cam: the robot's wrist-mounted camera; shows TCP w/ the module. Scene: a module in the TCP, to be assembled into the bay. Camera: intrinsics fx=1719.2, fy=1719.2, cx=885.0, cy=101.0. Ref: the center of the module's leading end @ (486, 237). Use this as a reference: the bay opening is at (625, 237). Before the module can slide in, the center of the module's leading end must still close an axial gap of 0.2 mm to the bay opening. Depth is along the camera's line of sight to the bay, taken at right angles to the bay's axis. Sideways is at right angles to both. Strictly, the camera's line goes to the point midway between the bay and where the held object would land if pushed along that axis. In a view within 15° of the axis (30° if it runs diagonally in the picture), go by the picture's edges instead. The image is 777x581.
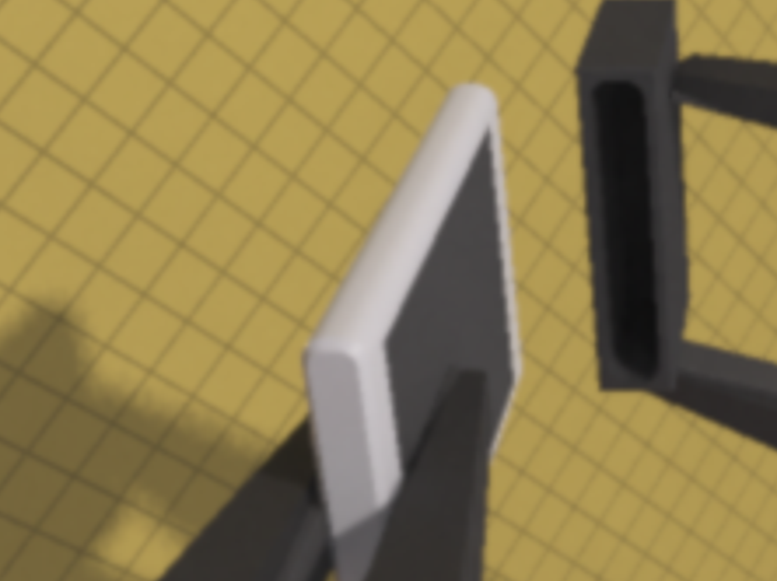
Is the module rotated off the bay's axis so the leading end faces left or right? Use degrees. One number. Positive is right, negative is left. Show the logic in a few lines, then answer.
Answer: Leading end at (486, 237)
50 mm back along its center line: (378, 488)
If it were straight, that would be at (381, 489)
The difference has a component of 3.6 px left
At about 10.69 px/mm, that's 3.6 / 10.69 = 0.3 mm
Its rear end leans asin(0.3 / 50) = 0° that way
So: 0

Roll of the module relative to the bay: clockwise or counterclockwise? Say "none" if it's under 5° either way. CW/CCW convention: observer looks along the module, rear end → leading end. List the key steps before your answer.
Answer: Across its leading end, its midline runs from (468, 237) to (504, 237)
Matched to the bay, that would run from (468, 237) to (504, 237)
So it's rolled about 0°
So: none

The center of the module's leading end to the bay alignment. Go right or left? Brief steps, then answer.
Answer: Leading end at (486, 237), bay at (625, 237)
Gap along the axis ≈ 0.2 mm
Pushed straight in, it lands at (486, 236)
Its miss has a component of 132.6 px left
Scale that way ≈ 8.28 px/mm
Offset = 132.6 / 8.28 = 16.0 mm
So: right
